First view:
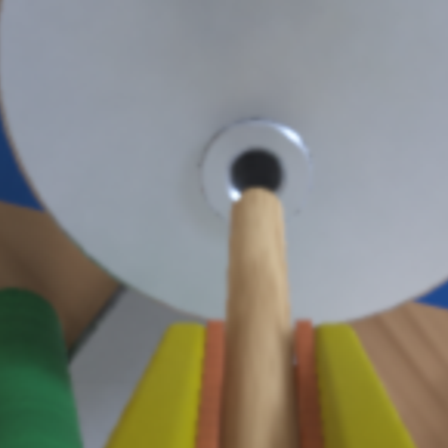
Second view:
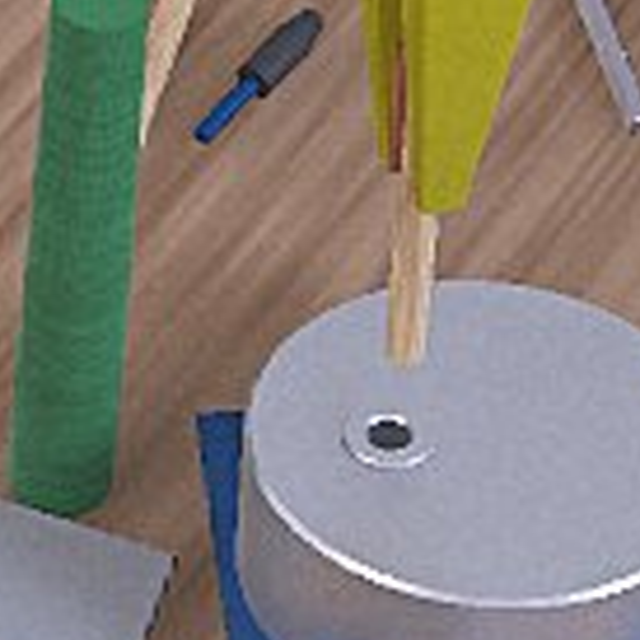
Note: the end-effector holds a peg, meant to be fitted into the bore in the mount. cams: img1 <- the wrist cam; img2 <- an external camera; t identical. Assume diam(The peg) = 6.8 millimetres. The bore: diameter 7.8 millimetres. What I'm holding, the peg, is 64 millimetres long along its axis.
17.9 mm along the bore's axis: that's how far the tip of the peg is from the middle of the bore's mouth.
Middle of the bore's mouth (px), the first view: (256, 176)
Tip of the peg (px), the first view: (256, 212)
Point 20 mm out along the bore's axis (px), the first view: (255, 227)
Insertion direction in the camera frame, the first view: [0.00, -0.17, 0.99]
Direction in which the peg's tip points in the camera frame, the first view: [-0.01, -0.17, 0.98]
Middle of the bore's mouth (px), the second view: (388, 432)
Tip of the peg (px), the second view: (403, 353)
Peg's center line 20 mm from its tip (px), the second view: (412, 265)
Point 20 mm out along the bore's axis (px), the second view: (397, 346)
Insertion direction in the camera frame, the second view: [0.02, 0.76, 0.65]
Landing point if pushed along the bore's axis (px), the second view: (396, 431)
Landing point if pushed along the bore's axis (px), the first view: (256, 168)
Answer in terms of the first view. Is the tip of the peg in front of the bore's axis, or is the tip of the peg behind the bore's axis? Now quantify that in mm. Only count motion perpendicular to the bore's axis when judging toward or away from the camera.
1.3 mm in front
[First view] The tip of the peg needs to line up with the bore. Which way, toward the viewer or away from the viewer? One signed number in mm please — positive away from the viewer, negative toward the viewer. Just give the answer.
+1.3
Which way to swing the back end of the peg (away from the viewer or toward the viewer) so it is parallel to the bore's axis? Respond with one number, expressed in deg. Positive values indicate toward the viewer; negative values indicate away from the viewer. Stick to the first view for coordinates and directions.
+0.3
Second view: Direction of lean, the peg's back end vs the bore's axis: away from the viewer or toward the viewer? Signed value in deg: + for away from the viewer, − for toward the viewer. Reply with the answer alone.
-0.4
